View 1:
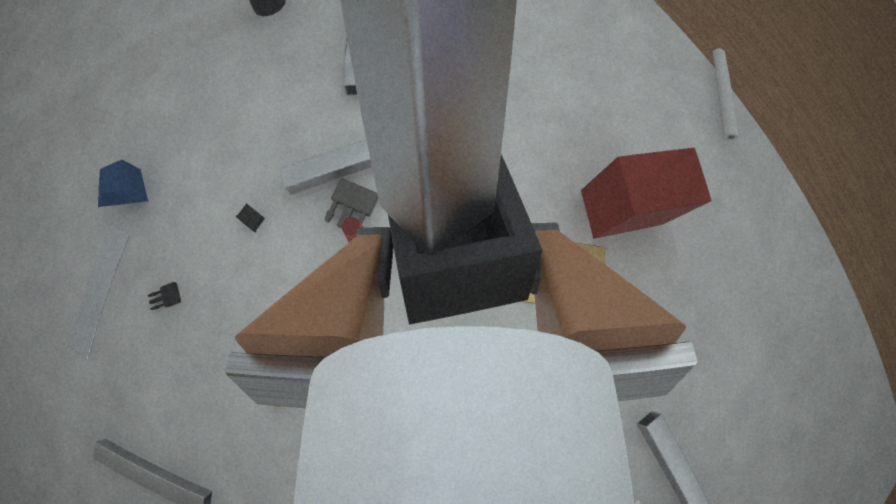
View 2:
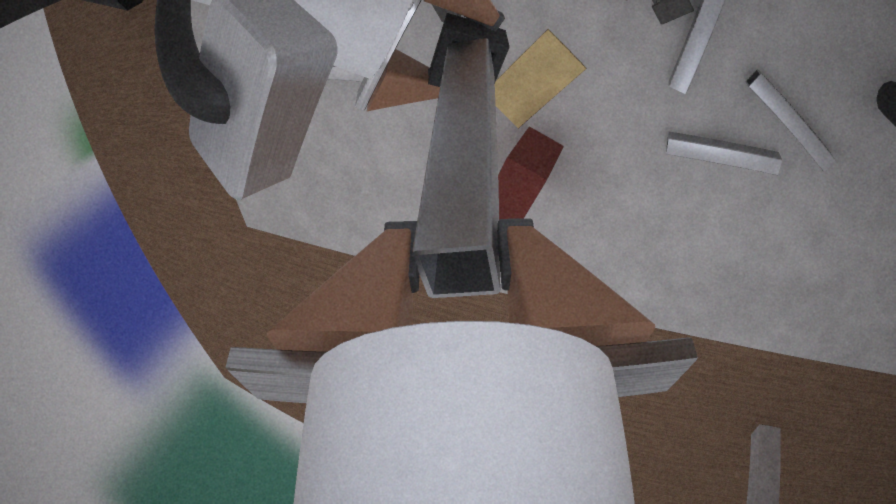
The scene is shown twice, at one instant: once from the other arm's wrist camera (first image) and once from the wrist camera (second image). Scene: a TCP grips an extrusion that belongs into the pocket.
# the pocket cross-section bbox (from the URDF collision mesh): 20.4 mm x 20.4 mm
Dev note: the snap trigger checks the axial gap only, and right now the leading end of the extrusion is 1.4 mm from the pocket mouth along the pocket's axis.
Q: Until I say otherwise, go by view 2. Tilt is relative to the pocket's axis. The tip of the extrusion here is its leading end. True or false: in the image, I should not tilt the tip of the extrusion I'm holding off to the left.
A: False

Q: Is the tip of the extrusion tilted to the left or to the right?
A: The tip is tilted to the right.

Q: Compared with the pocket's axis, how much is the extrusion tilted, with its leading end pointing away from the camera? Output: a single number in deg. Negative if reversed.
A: 1

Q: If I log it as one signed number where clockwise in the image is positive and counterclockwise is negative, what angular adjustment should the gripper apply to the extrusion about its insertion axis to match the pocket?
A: 28°

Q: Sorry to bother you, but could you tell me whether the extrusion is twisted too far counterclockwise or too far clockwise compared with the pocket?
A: Counterclockwise

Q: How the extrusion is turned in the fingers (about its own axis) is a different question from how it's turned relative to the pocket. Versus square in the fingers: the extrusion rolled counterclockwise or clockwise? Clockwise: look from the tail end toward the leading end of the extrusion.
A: Counterclockwise

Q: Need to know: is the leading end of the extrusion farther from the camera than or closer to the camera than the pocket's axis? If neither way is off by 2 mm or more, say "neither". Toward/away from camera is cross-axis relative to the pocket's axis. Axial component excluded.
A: Closer
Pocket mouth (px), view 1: [456, 207]
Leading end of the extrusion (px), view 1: [436, 205]
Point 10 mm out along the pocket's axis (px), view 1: [456, 177]
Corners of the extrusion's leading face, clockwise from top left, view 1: [377, 202], [442, 162], [496, 209], [429, 257]
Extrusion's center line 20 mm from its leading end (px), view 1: [433, 144]
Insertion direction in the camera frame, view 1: [0.01, 0.59, 0.81]
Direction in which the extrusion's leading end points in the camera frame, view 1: [0.01, 0.55, 0.83]
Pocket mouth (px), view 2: [467, 65]
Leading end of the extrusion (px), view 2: [471, 59]
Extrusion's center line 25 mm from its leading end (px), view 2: [469, 81]
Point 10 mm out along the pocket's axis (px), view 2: [468, 74]
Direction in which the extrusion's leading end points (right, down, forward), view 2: [0.07, -0.73, 0.68]
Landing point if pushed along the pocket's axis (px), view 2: [471, 58]
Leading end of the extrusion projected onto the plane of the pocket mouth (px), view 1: [436, 209]

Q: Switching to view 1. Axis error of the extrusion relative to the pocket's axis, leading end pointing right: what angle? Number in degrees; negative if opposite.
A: 0
